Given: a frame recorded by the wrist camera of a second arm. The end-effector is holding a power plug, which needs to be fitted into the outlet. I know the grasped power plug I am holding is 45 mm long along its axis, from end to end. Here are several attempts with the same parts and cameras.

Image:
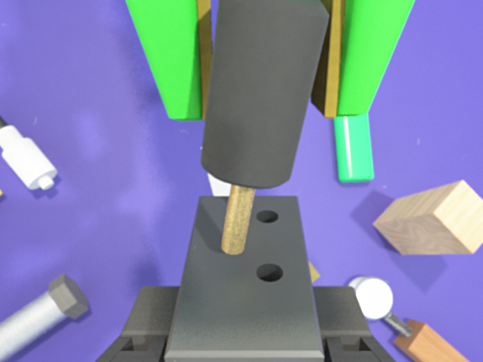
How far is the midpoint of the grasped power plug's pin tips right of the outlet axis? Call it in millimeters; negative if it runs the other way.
-6.4
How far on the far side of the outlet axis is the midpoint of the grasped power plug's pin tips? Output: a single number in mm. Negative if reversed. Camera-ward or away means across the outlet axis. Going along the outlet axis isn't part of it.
2.8
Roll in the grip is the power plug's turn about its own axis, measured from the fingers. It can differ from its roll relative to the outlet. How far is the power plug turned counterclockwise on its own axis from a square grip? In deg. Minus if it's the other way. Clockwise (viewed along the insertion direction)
-11
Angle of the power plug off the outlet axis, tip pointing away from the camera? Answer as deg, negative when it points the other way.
-2
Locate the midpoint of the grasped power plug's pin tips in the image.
(238, 223)
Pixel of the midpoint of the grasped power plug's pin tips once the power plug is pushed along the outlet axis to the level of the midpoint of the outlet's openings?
(238, 234)

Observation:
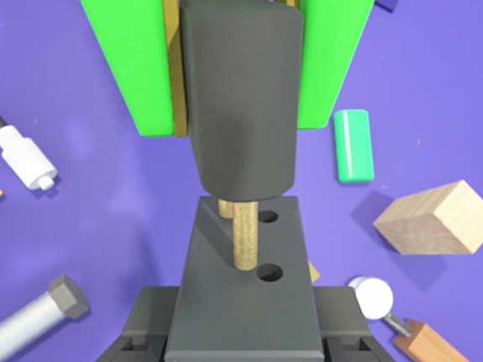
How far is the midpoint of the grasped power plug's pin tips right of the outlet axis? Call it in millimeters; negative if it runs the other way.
-6.7
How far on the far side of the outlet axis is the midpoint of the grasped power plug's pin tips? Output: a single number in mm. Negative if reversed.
0.1
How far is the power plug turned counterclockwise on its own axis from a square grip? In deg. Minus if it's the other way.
5
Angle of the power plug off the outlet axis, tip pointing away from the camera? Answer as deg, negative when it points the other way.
-3
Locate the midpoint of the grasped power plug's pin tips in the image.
(236, 237)
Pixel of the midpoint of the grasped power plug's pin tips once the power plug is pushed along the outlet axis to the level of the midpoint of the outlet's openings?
(236, 241)

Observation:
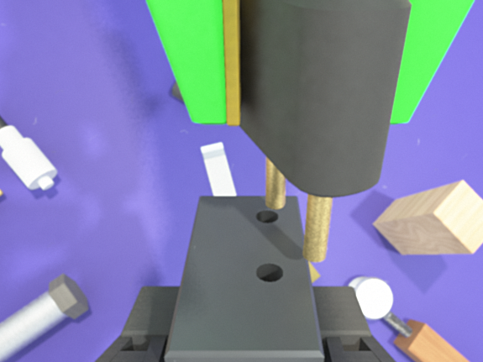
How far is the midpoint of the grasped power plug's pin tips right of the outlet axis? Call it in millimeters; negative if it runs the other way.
5.0
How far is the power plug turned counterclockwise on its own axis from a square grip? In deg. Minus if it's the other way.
21
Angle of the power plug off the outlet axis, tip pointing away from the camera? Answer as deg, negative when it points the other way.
0
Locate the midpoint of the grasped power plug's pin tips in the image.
(292, 228)
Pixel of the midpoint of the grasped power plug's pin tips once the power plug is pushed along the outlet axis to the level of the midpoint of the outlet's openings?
(292, 242)

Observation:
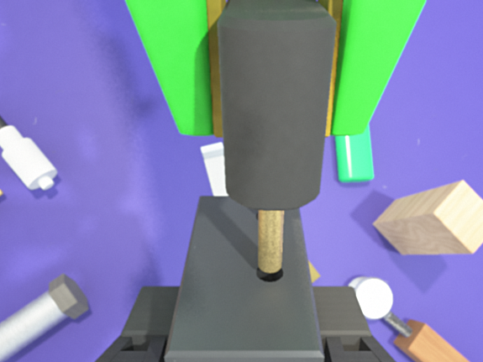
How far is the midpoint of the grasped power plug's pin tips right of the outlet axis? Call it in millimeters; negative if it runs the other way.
0.0
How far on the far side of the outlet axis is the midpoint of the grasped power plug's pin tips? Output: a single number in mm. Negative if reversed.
0.0
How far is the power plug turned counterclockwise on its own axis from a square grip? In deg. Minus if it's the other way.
0
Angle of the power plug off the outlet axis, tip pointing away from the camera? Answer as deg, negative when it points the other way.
0
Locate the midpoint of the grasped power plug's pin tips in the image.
(268, 236)
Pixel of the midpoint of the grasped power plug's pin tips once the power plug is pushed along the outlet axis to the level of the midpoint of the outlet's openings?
(268, 241)
